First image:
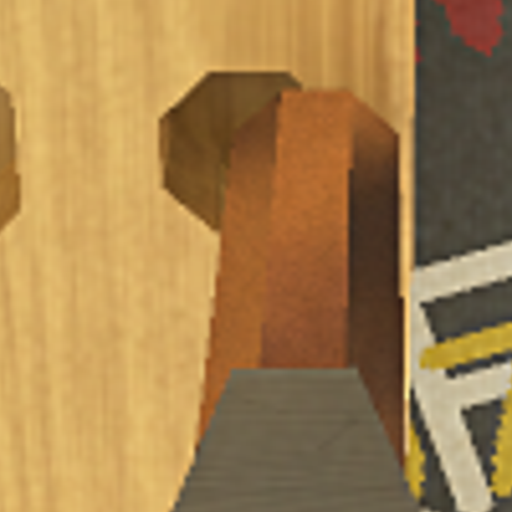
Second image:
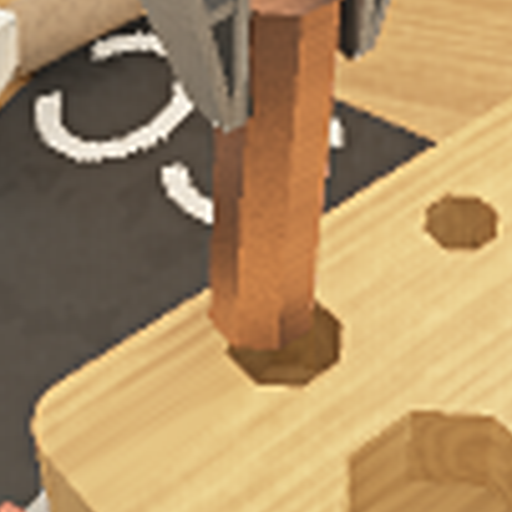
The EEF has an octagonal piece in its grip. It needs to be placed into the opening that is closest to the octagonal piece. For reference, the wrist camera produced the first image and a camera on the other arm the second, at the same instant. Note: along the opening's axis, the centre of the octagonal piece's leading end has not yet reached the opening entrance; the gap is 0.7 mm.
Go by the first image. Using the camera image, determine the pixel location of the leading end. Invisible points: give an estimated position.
(316, 162)
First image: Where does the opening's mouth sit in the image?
(250, 153)
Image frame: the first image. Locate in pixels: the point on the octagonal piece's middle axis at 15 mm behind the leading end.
(311, 262)
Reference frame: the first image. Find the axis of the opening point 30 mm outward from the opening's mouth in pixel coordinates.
(231, 343)
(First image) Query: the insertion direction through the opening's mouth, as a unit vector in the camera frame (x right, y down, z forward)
[-0.03, -0.40, 0.92]
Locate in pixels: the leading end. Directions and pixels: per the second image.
(262, 309)
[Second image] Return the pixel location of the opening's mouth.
(285, 339)
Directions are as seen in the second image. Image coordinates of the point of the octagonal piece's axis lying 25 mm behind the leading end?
(270, 181)
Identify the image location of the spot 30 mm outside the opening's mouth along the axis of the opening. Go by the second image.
(280, 191)
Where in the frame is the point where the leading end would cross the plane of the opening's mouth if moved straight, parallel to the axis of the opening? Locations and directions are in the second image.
(262, 312)
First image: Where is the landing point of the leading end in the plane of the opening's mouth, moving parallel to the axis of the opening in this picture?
(316, 158)
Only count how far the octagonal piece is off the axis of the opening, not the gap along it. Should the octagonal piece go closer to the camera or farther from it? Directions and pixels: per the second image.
Closer
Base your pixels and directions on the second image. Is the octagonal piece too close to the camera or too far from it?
Too far
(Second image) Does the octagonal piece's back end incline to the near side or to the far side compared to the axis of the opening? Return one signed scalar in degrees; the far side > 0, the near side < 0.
+2
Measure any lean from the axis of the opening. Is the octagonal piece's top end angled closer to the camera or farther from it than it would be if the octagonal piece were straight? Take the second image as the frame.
It's angled farther from the camera.
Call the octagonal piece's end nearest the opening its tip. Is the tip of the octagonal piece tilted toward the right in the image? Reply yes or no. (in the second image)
no
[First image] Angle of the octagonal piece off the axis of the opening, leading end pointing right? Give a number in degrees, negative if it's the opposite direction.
0
